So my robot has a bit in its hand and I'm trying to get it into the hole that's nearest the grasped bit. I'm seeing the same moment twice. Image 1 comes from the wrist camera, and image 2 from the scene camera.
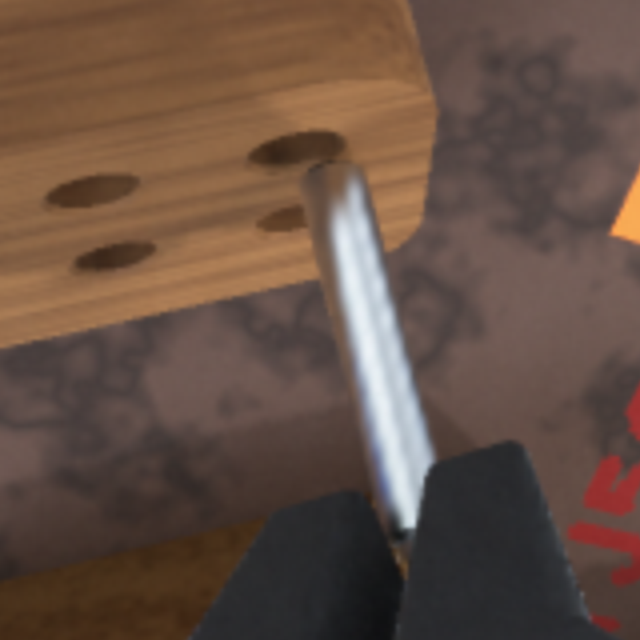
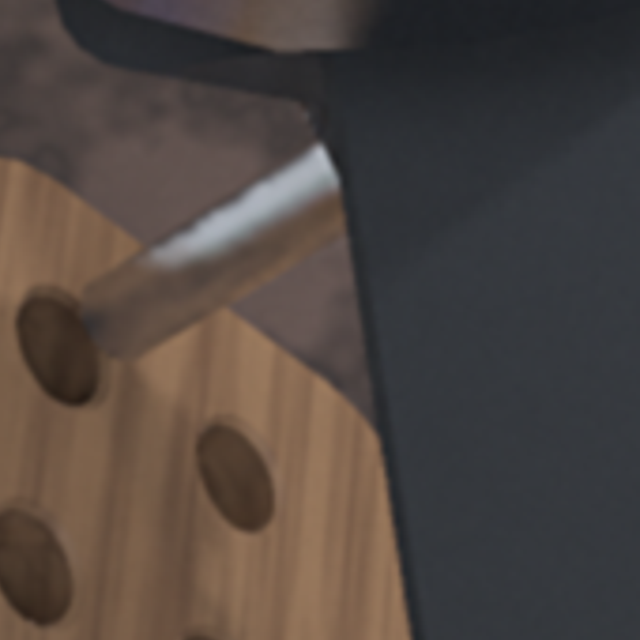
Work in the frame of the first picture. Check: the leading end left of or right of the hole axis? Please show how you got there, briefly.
Leading end at (330, 172), hole at (295, 153)
Gap along the axis ≈ 1.2 mm
Pushed straight in, it lands at (326, 156)
Its miss has a component of 29.1 px right
Scale that way ≈ 15.13 px/mm
Offset = 29.1 / 15.13 = 1.9 mm
Final answer: Right
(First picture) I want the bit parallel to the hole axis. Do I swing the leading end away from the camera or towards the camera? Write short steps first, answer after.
Leading end at (330, 172)
20 mm back along its center line: (398, 452)
If it were straight, that would be at (403, 457)
The difference has a component of 5.5 px towards the camera
At about 3.1 px/mm, that's 5.5 / 3.1 = 1.8 mm
Its tail end leans asin(1.8 / 20) = 5° that way, so its leading end points away from the camera
Final answer: Towards
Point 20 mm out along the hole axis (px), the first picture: (368, 441)
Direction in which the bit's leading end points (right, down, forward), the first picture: [-0.24, -0.93, 0.28]
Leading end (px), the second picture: (108, 323)
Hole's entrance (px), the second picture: (64, 347)
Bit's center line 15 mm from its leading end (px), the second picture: (311, 200)
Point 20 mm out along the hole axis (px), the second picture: (364, 193)
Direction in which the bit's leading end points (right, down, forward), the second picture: [-0.67, 0.41, 0.61]
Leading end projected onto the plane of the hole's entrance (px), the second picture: (91, 332)
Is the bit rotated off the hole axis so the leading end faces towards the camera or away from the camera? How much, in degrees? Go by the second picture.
Away, 4°
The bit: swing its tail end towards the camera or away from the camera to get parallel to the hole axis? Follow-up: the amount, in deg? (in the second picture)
Away, 4°
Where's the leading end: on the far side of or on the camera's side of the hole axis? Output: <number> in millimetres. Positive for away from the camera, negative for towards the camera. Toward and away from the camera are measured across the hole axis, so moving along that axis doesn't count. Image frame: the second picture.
2.7
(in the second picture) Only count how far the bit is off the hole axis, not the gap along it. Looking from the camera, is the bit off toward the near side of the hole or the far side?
Far side
